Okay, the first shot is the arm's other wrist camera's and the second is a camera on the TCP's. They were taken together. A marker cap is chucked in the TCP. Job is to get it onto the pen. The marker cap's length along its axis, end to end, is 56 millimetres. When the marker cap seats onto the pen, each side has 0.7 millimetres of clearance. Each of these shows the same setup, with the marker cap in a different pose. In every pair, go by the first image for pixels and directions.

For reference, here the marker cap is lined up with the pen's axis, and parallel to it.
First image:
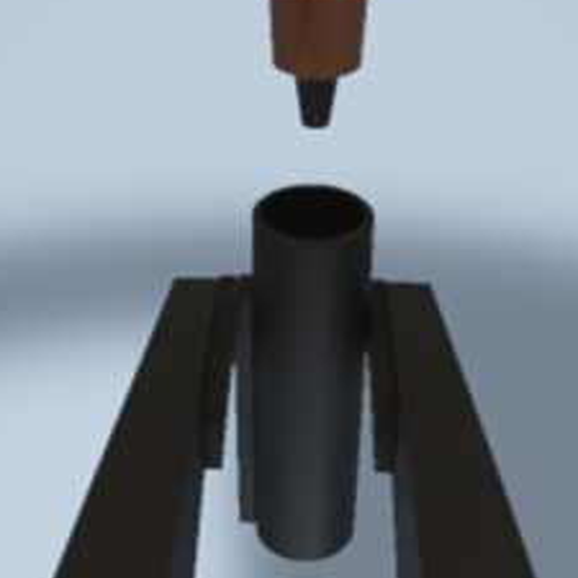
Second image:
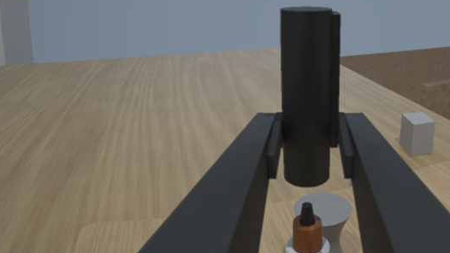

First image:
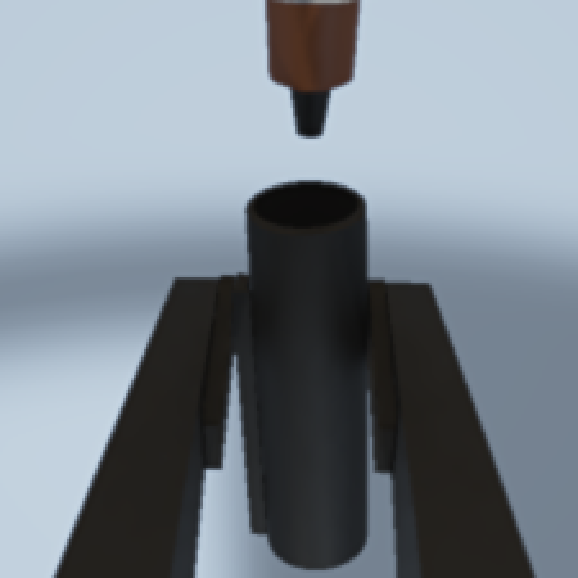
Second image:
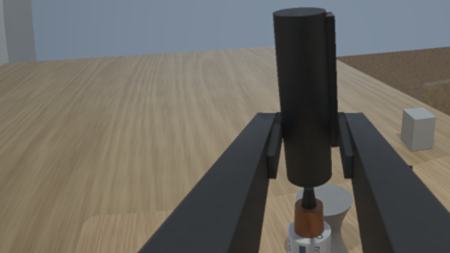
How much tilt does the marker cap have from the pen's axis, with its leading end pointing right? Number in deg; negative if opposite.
-3.0

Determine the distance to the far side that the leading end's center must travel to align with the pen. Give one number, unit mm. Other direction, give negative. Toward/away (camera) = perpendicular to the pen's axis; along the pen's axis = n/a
4.3

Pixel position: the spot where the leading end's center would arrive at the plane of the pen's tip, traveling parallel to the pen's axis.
(307, 147)

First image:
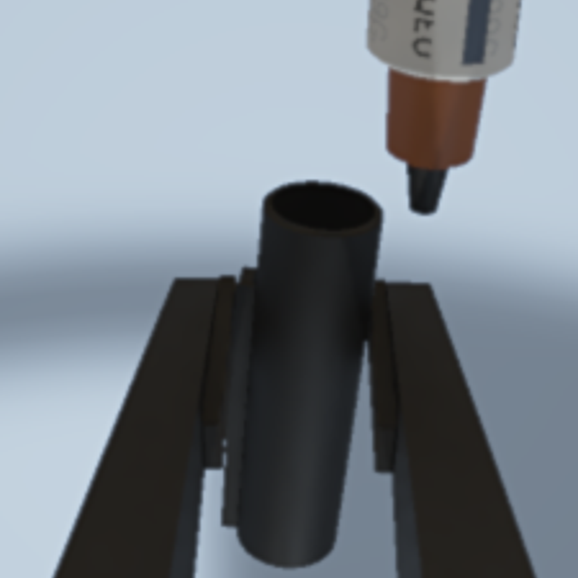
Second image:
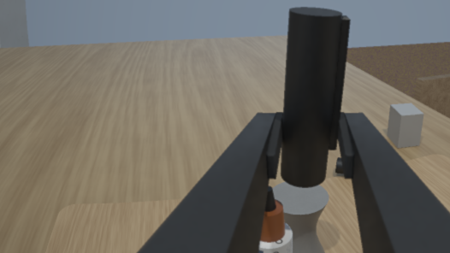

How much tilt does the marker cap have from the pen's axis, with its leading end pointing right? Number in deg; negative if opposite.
2.4

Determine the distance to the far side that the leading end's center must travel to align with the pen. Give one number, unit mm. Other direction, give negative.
-3.8

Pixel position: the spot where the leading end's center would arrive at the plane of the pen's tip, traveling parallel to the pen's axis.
(324, 185)
